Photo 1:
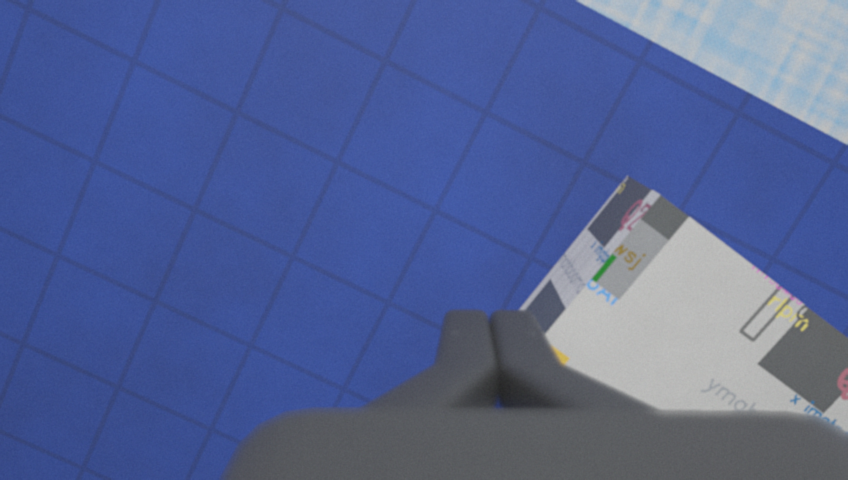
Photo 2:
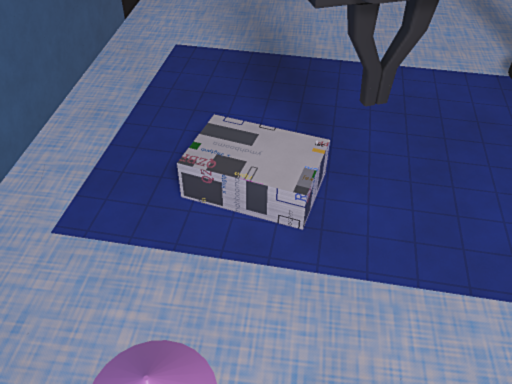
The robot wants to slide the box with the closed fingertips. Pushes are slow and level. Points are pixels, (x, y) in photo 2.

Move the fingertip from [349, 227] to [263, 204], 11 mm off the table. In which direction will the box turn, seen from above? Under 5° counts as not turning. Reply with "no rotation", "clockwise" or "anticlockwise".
clockwise
